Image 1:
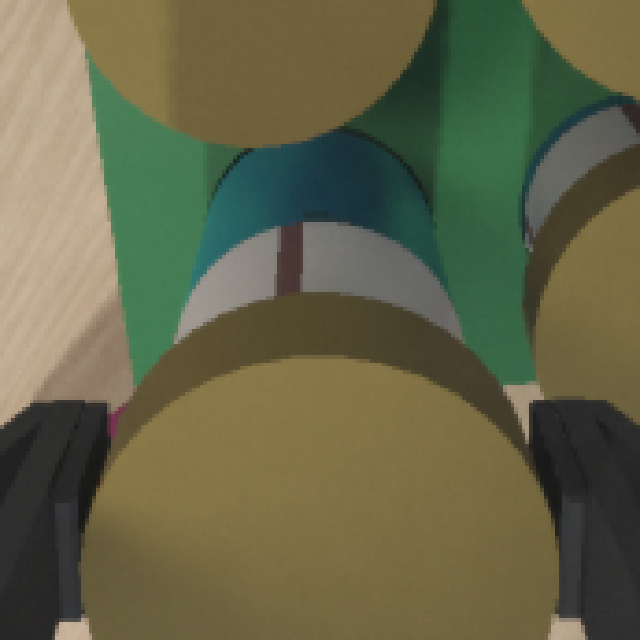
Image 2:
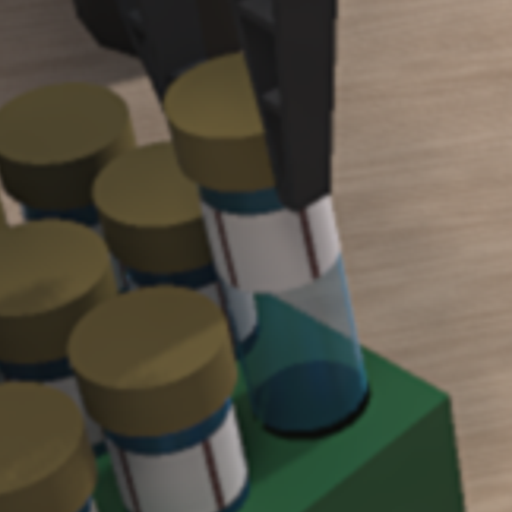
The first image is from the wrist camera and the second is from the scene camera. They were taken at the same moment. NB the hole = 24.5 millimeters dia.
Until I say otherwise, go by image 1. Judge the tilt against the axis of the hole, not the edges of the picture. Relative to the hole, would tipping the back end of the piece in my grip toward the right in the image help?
No
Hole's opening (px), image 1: [319, 237]
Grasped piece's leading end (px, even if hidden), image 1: [318, 239]
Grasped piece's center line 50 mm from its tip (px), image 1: [319, 416]
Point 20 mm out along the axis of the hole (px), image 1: [310, 293]
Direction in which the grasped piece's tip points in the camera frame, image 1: [0.00, -0.30, 0.95]
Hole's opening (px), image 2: [311, 400]
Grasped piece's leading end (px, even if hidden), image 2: [309, 395]
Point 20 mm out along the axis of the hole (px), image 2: [297, 329]
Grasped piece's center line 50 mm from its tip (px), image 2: [267, 206]
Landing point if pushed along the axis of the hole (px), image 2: [310, 400]
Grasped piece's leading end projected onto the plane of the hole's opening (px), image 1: [319, 235]
